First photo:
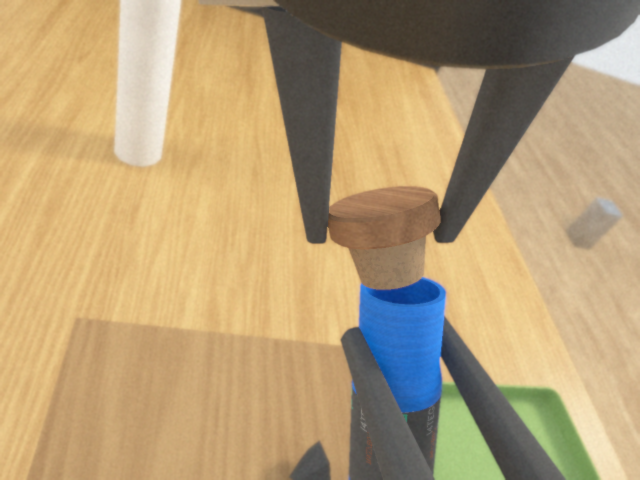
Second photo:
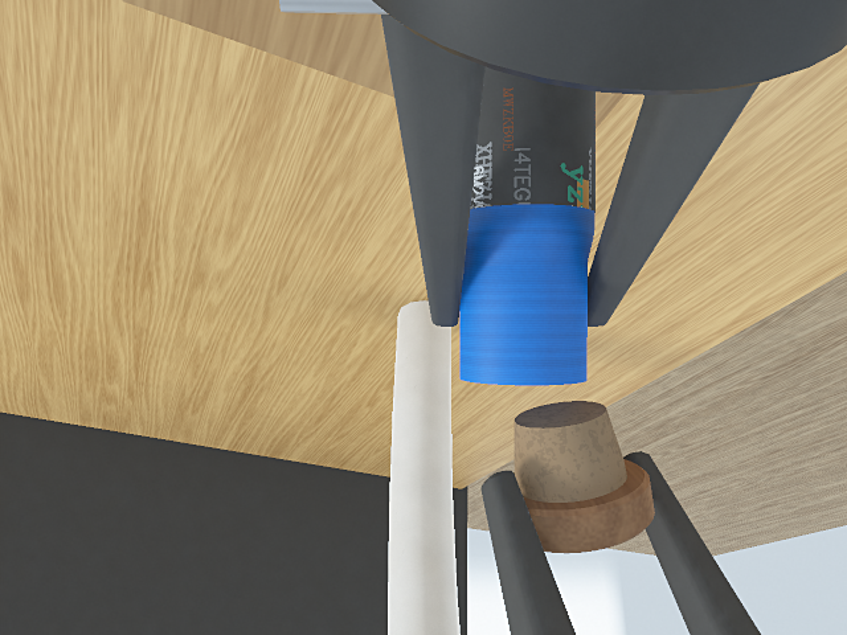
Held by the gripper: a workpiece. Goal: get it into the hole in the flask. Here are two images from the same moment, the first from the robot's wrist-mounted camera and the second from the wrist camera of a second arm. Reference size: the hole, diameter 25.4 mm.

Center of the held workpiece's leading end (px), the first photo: [392, 275]
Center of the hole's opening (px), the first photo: [402, 288]
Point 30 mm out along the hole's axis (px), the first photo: [408, 203]
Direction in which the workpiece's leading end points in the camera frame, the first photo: [0.19, 0.93, 0.32]
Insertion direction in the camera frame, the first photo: [-0.01, 0.95, 0.31]
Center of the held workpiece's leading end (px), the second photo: [559, 413]
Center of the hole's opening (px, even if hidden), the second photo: [522, 378]
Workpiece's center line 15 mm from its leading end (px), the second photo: [569, 476]
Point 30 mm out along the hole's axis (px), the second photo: [522, 506]
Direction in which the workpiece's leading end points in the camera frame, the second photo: [-0.18, -0.98, -0.10]
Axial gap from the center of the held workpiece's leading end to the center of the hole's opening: 7.7 mm
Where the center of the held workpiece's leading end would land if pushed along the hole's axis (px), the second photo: [559, 380]
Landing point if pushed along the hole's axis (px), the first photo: [390, 297]
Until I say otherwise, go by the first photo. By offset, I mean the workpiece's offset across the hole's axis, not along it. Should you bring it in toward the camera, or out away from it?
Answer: Out away from it
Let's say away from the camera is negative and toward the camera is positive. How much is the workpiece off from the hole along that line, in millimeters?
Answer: +7.9 mm
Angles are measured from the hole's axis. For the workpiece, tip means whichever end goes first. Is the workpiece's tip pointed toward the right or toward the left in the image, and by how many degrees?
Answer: Toward the right, 11.2°
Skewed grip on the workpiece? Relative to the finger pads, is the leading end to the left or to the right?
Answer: Right
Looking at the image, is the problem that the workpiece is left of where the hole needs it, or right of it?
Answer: It's left of it.
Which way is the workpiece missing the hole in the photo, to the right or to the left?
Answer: It's missing it to the left.
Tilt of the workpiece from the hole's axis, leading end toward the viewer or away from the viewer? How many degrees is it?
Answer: Away, 2.8°
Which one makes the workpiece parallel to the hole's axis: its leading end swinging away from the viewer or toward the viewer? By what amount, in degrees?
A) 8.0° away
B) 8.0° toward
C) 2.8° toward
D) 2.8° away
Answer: C
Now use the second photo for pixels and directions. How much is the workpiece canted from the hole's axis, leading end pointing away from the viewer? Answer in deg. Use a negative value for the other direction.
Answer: -7.0
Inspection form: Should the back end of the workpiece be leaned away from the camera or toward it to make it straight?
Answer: The back end should be leaned 7.0° toward the camera.
